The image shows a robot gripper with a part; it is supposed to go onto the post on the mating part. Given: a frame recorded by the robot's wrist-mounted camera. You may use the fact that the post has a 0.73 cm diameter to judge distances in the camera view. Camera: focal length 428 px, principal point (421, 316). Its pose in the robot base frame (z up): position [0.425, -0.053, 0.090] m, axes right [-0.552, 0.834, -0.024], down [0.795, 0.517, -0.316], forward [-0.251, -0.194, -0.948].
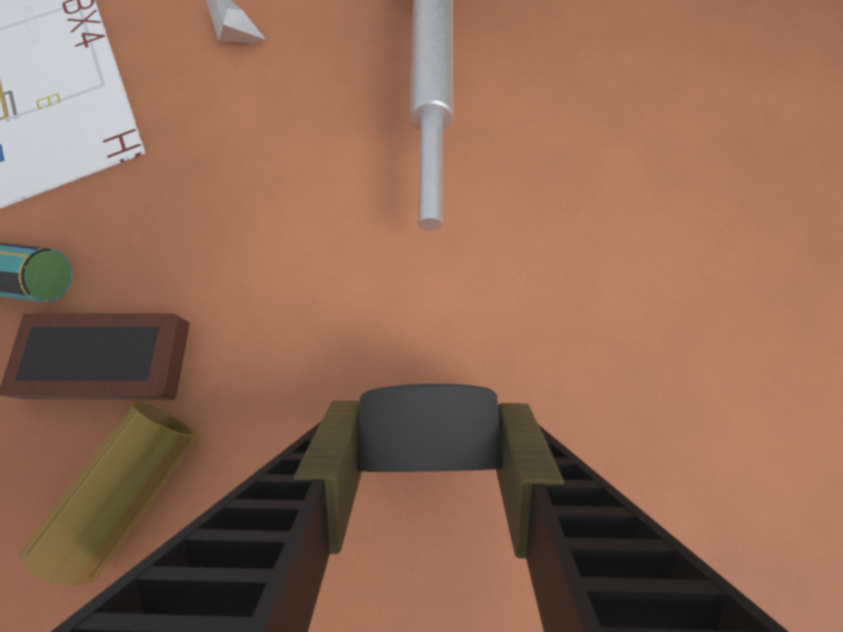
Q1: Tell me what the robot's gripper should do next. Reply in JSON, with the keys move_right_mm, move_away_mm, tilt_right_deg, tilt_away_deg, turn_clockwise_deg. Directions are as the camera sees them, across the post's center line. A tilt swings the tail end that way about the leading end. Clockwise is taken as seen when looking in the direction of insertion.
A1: {"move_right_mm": 0.0, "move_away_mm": 2.5, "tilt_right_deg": -2, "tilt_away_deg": 0, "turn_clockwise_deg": 0}
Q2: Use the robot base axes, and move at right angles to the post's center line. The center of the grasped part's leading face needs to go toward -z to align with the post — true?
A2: Yes
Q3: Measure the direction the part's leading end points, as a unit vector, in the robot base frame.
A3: [-0.82, -0.57, 0.00]
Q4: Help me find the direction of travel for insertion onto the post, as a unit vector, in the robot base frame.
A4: [-0.84, -0.54, 0.00]
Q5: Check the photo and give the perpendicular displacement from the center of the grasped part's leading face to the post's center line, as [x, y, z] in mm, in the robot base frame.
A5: [0.0, 0.0, -2.5]
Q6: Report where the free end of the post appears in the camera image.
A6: (430, 224)
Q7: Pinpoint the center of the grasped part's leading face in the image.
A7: (428, 394)
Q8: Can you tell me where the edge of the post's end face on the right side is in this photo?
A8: (442, 224)
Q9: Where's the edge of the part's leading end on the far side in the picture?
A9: (428, 402)
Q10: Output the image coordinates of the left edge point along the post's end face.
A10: (418, 224)
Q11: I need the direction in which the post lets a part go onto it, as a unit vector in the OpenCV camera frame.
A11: [0.02, -0.95, 0.32]
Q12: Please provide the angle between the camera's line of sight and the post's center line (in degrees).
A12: 60°
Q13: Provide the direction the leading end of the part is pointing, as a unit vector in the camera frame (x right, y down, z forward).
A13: [-0.02, -0.95, 0.32]
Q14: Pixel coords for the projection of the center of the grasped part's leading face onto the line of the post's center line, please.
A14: (428, 395)
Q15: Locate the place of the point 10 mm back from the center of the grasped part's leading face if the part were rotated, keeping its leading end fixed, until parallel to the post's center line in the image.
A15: (427, 434)
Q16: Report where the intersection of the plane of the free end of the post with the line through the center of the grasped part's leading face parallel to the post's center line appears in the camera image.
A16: (430, 220)
